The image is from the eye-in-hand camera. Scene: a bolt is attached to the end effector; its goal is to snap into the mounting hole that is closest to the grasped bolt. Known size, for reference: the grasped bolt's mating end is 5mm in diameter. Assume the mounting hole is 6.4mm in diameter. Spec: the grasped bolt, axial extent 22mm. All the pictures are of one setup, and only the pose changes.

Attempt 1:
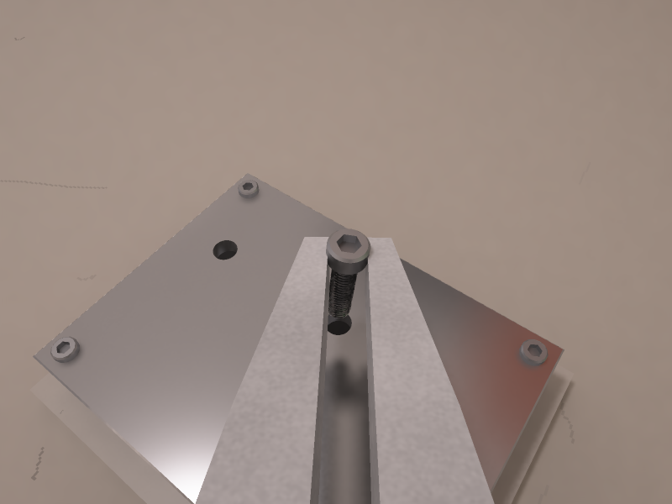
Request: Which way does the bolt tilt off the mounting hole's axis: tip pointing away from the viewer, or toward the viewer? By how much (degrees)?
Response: 2° toward
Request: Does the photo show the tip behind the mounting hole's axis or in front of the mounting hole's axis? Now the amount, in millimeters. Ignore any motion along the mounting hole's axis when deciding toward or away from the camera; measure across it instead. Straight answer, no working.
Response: 4.7 mm in front
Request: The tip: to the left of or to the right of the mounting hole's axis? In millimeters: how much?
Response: 0.1 mm right
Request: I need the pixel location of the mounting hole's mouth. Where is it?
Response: (338, 322)

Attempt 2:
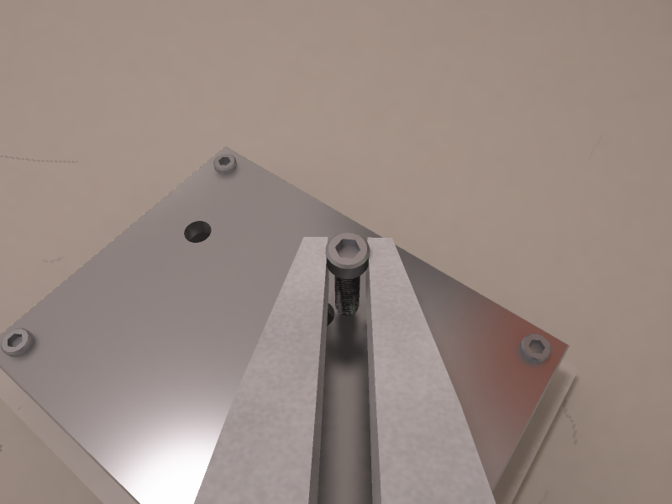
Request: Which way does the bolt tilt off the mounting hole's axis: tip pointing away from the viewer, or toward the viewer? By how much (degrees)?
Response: 0°
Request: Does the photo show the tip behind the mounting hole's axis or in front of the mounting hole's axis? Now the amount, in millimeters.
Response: 0.1 mm behind
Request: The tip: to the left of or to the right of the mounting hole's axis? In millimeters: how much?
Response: 5.9 mm right
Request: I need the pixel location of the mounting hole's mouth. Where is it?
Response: (319, 314)

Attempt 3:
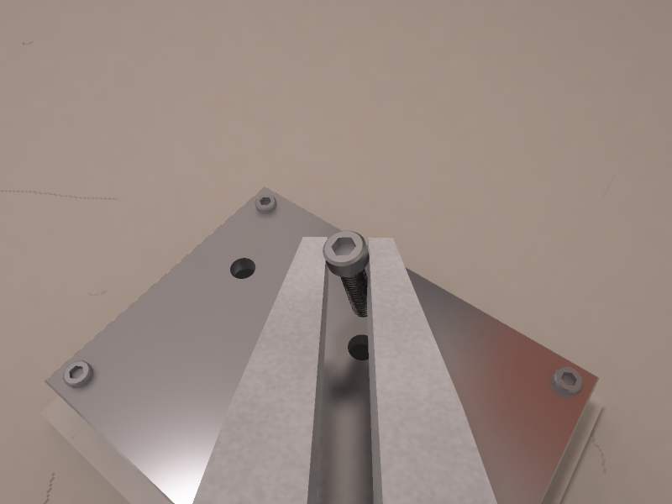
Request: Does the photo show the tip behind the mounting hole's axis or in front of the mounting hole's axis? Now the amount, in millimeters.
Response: 2.4 mm behind
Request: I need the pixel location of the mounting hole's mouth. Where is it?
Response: (361, 347)

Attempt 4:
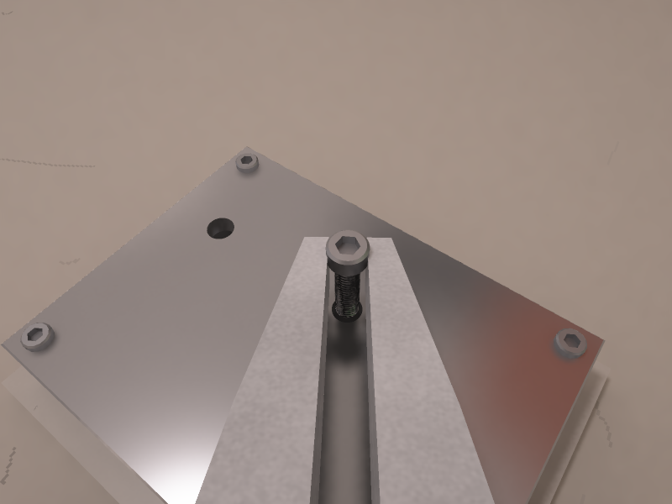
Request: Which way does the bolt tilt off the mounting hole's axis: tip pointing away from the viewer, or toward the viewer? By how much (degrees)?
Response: 0°
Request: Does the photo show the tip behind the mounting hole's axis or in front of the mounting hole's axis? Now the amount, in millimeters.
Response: 0.0 mm
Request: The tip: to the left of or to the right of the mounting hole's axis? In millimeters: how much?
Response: 0.0 mm
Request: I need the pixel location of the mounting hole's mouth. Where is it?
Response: (347, 309)

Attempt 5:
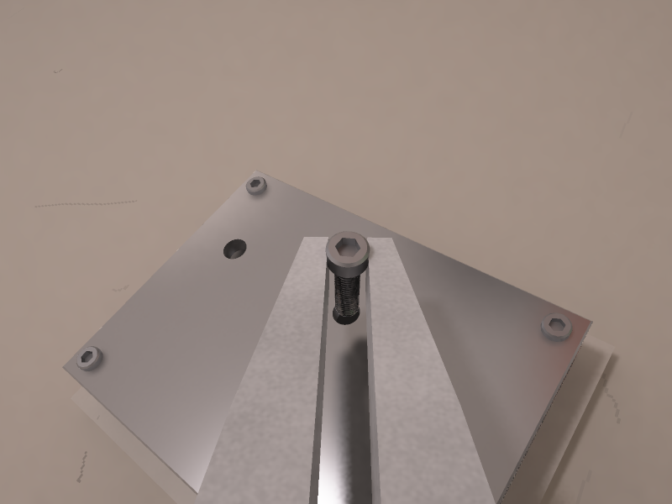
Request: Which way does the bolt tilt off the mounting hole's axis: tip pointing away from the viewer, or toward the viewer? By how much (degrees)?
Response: 4° away
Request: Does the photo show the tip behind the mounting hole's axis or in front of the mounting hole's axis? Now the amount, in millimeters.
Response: 4.5 mm in front
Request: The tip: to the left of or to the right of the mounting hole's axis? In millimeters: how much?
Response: 0.5 mm right
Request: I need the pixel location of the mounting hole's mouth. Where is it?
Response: (346, 312)

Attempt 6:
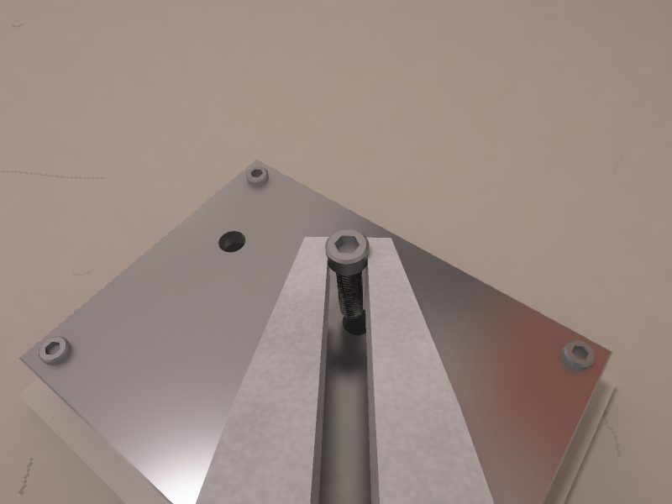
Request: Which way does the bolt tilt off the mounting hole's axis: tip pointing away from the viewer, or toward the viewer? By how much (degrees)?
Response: 1° toward
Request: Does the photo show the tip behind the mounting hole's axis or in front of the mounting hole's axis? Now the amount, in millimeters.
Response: 1.0 mm behind
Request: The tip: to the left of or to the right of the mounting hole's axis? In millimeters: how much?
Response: 1.3 mm left
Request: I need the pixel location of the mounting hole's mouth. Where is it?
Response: (357, 321)

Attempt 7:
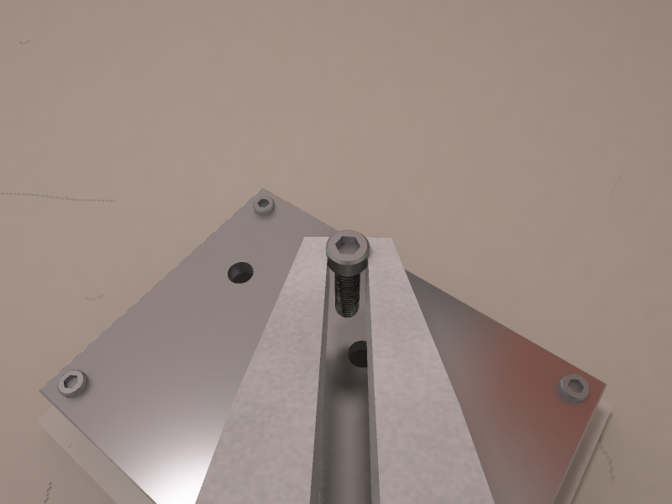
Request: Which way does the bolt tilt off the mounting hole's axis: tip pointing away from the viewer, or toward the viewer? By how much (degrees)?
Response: 1° toward
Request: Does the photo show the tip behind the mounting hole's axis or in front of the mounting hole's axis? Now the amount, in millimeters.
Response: 4.9 mm behind
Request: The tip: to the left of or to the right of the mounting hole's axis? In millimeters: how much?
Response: 3.3 mm left
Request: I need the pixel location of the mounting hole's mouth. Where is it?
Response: (362, 353)

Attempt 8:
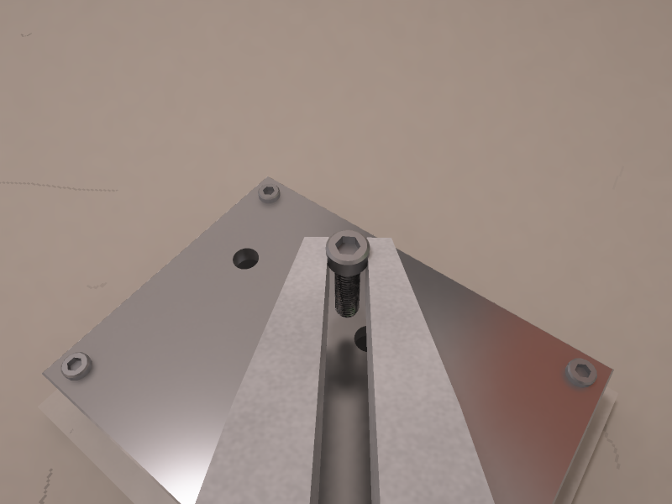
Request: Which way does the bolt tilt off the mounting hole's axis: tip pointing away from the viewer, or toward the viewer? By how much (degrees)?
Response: 0°
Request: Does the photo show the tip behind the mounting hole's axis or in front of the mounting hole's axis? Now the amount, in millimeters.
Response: 2.0 mm behind
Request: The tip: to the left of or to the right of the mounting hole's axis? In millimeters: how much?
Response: 5.0 mm left
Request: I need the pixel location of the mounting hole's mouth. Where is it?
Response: (368, 338)
